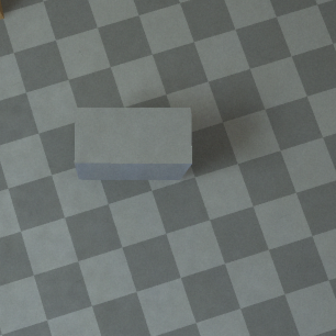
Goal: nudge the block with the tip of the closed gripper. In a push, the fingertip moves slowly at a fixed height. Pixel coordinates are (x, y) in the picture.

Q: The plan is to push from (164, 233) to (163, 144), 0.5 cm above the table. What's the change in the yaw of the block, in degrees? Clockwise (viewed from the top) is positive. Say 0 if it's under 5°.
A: -31
